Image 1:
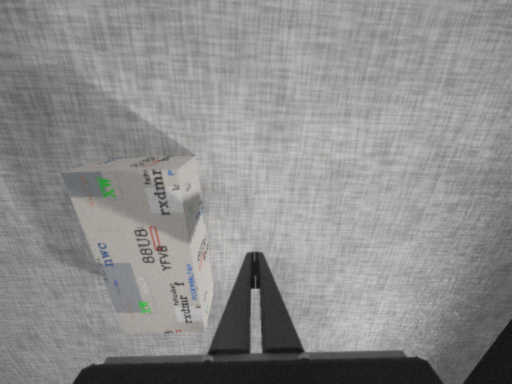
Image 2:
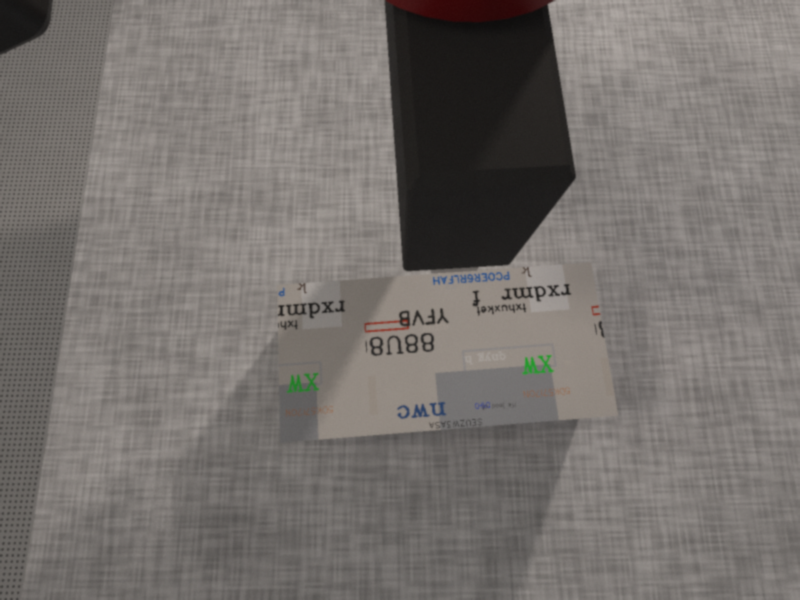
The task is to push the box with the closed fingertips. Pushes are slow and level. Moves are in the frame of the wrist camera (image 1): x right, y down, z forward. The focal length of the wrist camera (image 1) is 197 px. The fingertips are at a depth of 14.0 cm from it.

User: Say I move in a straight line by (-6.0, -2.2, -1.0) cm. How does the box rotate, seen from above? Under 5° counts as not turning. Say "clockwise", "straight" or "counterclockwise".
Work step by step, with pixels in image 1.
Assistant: The push goes from (254, 255) to (163, 226).
In image 1, it goes mostly left.
The center of mass is at (159, 248). Projected to the push's height, it's at (152, 258).
The push's line passes above the center of mass.
Pushing left, above the center of mass, turns it counterclockwise.
Answer: counterclockwise

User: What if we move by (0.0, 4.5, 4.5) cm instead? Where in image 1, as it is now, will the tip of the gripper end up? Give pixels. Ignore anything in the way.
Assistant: (255, 287)

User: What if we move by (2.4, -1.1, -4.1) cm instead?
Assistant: (302, 260)

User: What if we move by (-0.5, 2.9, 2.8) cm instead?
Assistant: (249, 279)

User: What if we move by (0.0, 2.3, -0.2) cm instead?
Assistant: (254, 289)
